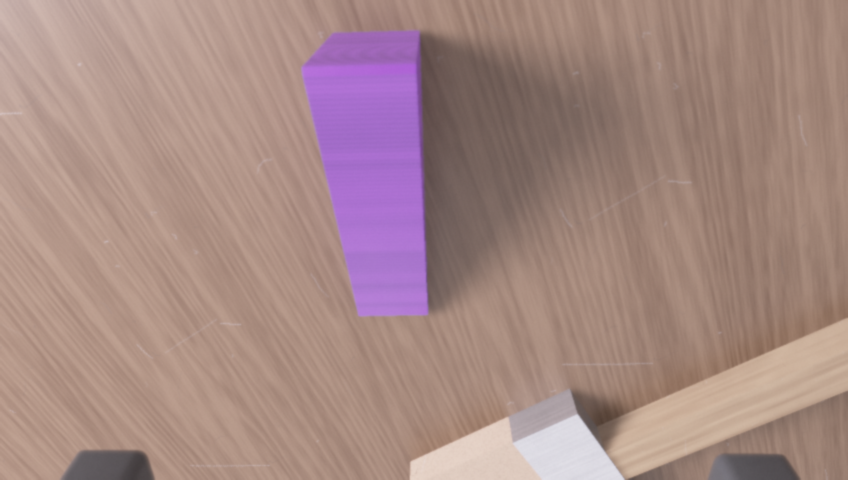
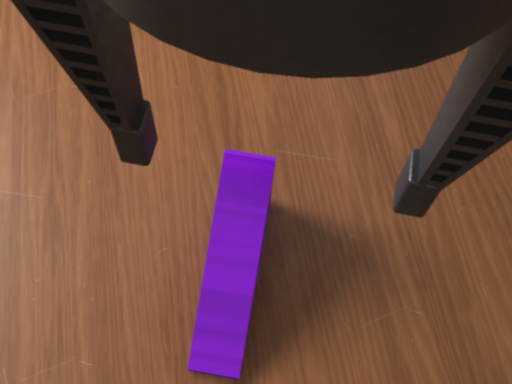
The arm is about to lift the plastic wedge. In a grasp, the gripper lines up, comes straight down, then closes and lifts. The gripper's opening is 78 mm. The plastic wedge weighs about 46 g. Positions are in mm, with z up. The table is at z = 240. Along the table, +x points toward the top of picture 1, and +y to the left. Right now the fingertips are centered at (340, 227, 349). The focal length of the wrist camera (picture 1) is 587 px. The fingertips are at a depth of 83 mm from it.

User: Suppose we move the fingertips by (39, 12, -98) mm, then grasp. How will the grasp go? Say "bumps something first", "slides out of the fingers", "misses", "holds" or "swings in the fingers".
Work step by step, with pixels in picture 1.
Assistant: Open fingertips: (234, 61) and (536, 60)
Their height above the table: 11 mm
Way in: clear.
The fingers overlap it by 33 mm from their tips.
Width at the pads: 22 mm
Once gripped, the pads press on it head-on.
Weight: about 46 g
Center of mass: (379, 164), 27 mm horizontally from the middle of where it's gripped
The pads can hold that.
Answer: holds

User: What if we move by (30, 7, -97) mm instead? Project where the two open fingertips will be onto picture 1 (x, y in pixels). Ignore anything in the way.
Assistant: (256, 96) and (550, 96)

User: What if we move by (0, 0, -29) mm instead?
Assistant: (220, 348) and (640, 350)
